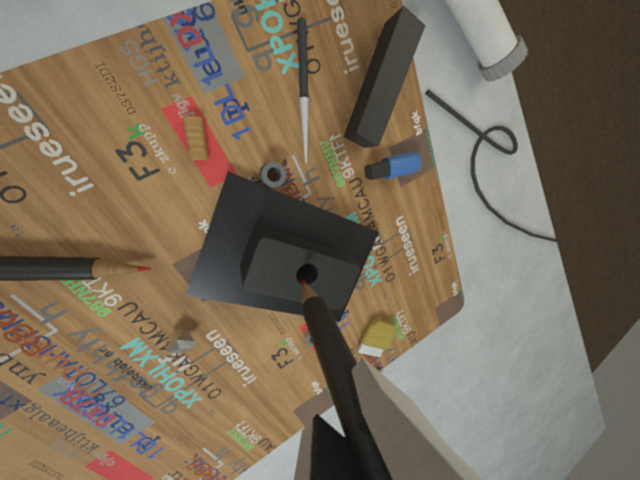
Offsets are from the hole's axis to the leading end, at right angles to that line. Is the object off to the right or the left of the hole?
It's off to the left.
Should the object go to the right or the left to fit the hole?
It should go to the right.
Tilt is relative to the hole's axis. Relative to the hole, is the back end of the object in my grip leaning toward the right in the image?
No
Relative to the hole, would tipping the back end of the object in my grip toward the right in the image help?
Yes
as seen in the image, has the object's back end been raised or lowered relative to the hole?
it's been lowered.
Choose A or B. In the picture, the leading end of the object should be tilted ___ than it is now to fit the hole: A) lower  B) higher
A
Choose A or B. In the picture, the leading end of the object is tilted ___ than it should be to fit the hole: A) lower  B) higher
B
